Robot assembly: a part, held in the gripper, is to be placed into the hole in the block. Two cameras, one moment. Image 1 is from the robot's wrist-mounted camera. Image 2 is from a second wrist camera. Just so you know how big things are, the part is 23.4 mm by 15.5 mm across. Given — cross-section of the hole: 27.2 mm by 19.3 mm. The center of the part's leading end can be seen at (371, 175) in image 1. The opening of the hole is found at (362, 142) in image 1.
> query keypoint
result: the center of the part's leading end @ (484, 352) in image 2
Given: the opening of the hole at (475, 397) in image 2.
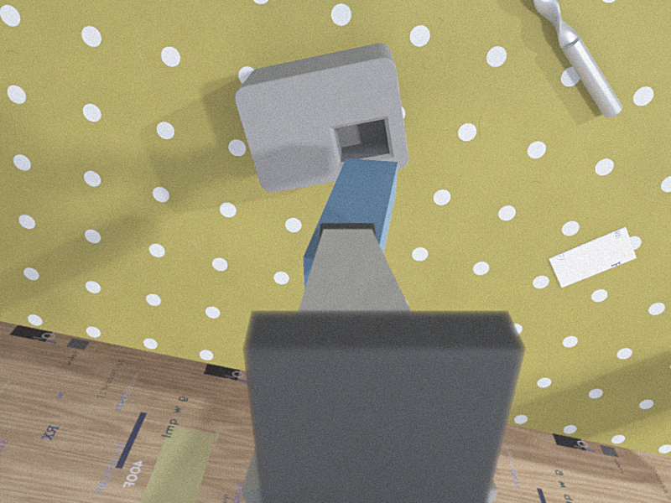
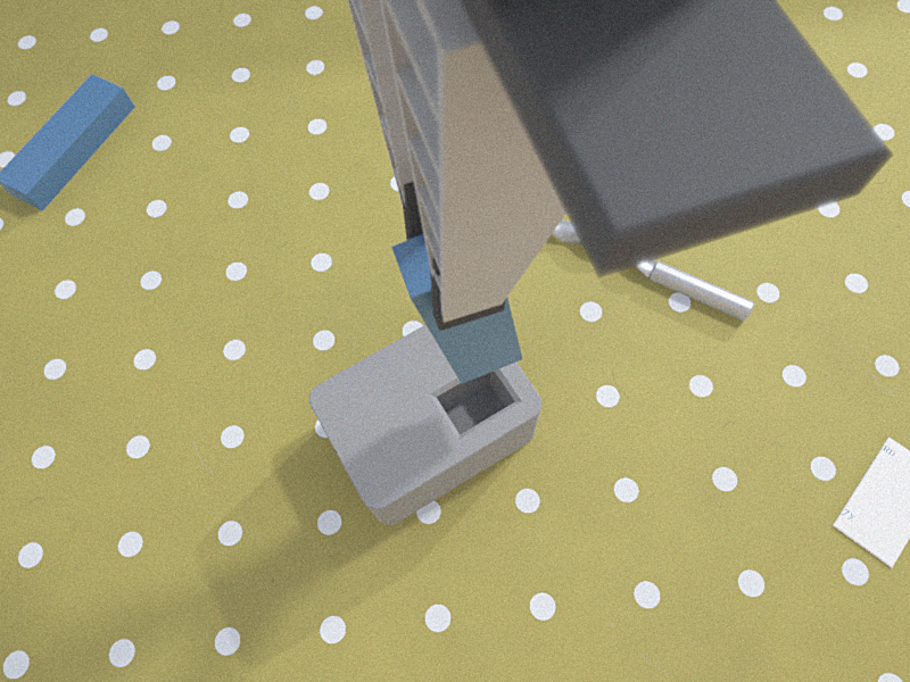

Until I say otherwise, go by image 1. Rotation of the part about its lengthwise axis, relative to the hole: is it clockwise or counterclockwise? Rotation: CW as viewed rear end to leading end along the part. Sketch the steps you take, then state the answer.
Across its leading end, its midline runs from (345, 173) to (396, 177)
Matched to the hole, that would run from (346, 178) to (396, 172)
So it's rolled about 12° clockwise
Final answer: Clockwise

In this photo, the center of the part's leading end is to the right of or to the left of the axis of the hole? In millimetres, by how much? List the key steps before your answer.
Leading end at (371, 175), hole at (362, 142)
Gap along the axis ≈ 46.1 mm
Pushed straight in, it lands at (369, 141)
Its miss has a component of 7.4 px right
Scale that way ≈ 1.88 px/mm
Offset = 7.4 / 1.88 = 3.9 mm
Final answer: Right, 3.9 mm

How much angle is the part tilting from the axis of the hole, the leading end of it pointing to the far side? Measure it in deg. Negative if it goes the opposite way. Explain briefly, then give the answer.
Leading end at (371, 175)
30 mm back along its center line: (361, 206)
If it were straight, that would be at (372, 204)
The difference has a component of 1.6 px to the far side
At about 2.21 px/mm, that's 1.6 / 2.21 = 0.7 mm
Its rear end leans asin(0.7 / 30) = 1° that way, so its leading end points to the near side
Final answer: -1

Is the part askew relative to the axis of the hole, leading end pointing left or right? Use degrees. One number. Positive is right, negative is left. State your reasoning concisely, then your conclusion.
Leading end at (371, 175)
30 mm back along its center line: (361, 206)
If it were straight, that would be at (372, 204)
The difference has a component of 10.9 px left
At about 2.46 px/mm, that's 10.9 / 2.46 = 4.4 mm
Its rear end leans asin(4.4 / 30) = 8° that way, so its leading end points right
Final answer: 8
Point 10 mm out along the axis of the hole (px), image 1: (362, 148)
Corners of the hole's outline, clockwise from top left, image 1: (333, 129), (384, 120), (390, 154), (340, 163)
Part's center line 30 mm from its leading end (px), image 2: (473, 324)
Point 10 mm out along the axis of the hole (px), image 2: (475, 390)
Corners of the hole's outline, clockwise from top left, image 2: (435, 395), (490, 363), (515, 400), (459, 433)
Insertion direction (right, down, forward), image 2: [0.03, 0.39, 0.92]
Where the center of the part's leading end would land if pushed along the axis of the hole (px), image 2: (483, 393)
